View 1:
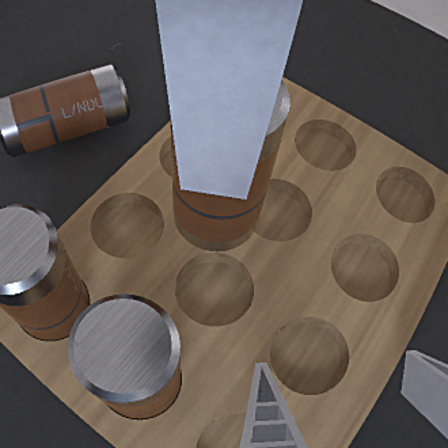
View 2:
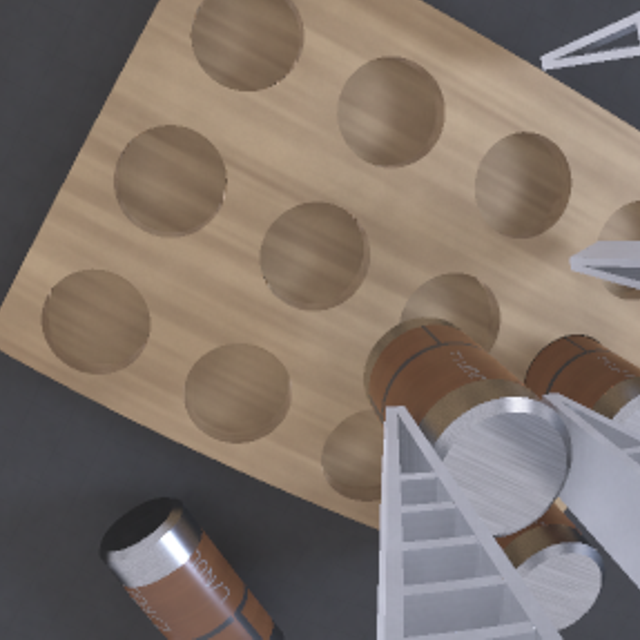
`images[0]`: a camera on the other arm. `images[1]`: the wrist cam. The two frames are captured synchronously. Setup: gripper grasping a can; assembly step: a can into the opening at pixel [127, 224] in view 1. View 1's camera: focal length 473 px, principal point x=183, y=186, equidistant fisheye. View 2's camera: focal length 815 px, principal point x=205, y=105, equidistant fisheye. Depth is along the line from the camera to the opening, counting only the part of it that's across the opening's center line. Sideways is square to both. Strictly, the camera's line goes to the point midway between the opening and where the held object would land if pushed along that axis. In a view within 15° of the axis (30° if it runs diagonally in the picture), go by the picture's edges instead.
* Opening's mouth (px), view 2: x=373, y=456
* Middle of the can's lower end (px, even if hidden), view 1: x=215, y=215
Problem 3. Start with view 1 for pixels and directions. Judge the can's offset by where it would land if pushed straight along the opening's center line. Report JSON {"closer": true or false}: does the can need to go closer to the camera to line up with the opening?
{"closer": false}
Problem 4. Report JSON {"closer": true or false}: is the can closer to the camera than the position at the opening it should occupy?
{"closer": true}
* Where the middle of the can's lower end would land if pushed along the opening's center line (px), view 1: x=211, y=248
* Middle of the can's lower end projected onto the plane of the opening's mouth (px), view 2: x=394, y=341
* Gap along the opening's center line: 26.0 mm
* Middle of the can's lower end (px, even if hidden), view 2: x=419, y=371
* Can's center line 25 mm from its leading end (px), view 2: x=448, y=407
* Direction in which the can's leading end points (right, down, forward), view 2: [0.00, 0.00, 1.00]
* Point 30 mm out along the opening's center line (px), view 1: x=118, y=182
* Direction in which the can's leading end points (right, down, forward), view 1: [0.00, 0.54, 0.84]
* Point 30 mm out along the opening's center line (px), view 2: x=396, y=504
